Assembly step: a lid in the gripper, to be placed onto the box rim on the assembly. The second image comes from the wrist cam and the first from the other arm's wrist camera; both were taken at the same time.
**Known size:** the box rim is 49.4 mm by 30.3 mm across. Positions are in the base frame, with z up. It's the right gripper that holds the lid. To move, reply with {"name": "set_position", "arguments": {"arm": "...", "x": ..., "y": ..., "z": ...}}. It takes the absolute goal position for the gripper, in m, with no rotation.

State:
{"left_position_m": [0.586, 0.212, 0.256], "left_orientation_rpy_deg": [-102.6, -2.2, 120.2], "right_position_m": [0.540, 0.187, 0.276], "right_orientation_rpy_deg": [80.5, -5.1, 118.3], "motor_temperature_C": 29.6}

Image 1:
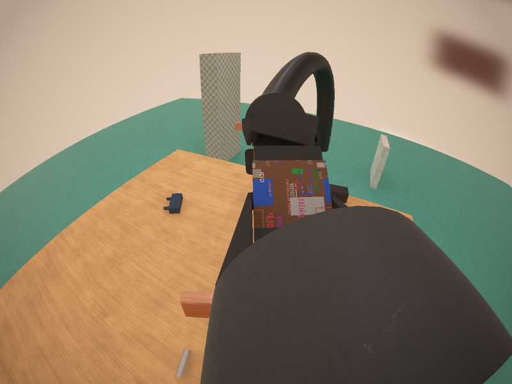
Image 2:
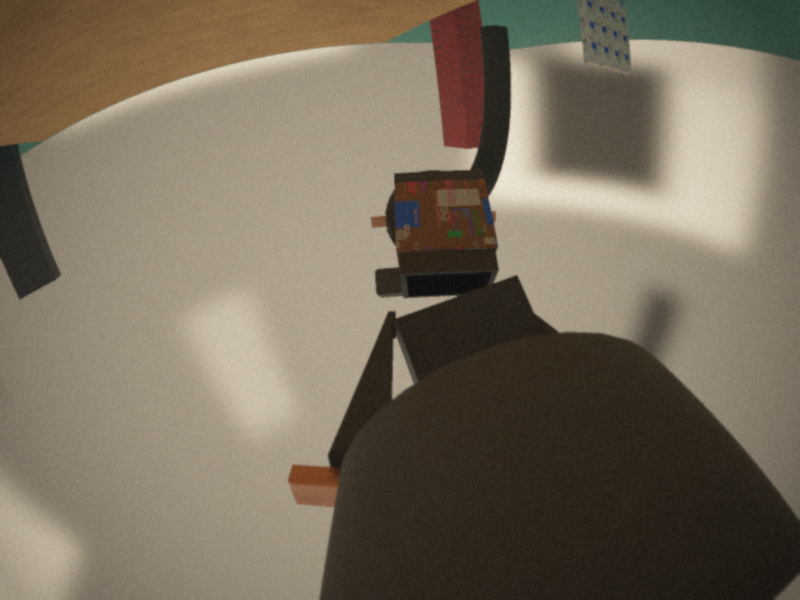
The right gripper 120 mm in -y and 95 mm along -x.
{"name": "set_position", "arguments": {"arm": "right", "x": 0.445, "y": 0.067, "z": 0.276}}
